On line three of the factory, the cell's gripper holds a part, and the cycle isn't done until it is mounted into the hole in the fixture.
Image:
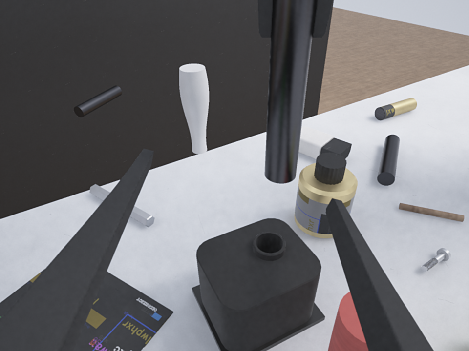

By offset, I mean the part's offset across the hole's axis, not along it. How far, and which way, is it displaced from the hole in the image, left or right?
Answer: 2 mm right

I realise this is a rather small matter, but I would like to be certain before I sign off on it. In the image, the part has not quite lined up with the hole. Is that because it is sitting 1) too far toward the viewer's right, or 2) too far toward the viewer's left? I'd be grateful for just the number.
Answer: 1

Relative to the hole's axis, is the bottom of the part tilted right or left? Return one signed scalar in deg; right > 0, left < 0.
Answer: 0

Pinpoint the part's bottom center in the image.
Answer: [280, 174]

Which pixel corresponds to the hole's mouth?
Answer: [269, 242]

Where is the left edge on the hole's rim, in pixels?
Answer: [255, 241]

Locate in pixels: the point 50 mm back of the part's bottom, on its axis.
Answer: [290, 48]

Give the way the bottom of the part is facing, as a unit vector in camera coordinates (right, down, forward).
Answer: [0.01, 0.80, 0.60]

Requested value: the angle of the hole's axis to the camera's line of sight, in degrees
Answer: 43°

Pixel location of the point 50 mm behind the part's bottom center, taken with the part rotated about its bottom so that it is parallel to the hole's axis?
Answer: [290, 48]

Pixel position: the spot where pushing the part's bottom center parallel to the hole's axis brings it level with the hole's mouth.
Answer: [274, 243]
